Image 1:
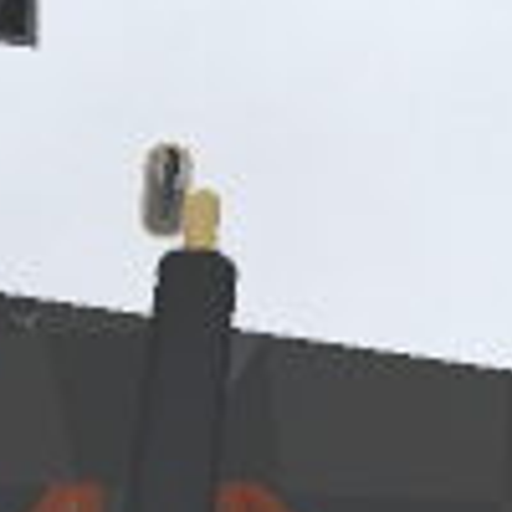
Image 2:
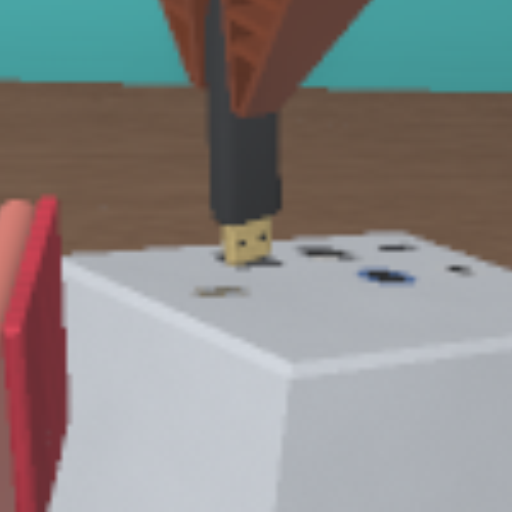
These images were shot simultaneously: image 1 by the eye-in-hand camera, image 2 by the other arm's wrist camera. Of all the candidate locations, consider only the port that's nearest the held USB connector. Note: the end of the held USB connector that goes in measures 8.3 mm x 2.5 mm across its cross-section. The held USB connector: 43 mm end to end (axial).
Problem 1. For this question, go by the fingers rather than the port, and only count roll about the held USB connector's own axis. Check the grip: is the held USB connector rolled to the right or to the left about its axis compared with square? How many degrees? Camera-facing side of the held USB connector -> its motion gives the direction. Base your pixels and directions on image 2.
1° right

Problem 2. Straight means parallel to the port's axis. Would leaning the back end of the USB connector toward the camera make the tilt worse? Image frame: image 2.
Yes

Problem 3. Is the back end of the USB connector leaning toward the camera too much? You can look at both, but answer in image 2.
Yes

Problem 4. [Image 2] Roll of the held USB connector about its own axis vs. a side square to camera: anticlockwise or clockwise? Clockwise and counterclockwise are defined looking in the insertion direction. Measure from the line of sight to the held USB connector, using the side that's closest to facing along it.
anticlockwise

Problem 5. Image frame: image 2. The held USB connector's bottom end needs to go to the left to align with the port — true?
yes

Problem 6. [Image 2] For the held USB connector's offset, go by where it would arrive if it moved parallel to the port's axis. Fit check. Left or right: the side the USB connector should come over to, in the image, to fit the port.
Left

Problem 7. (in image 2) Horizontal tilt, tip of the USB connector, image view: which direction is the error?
Right

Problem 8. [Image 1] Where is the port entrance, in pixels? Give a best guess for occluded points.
(166, 192)

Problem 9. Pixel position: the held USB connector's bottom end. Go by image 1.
(201, 223)

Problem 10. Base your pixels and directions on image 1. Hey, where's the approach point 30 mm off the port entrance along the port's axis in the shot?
(109, 444)

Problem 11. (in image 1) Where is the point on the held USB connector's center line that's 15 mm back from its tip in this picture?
(184, 376)

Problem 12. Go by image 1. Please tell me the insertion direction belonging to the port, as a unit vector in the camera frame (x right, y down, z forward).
[0.21, -0.59, 0.78]

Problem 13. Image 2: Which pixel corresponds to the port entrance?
(220, 291)

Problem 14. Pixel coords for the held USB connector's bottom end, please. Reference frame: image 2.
(247, 258)

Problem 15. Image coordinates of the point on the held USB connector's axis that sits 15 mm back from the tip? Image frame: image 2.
(244, 165)

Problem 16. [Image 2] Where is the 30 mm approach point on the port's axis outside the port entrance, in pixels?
(240, 100)

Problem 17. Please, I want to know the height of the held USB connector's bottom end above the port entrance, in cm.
0.6

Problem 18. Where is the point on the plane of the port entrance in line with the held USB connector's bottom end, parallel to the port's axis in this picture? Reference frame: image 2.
(243, 296)

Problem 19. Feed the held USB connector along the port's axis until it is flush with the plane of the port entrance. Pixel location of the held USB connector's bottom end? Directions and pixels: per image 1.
(209, 180)
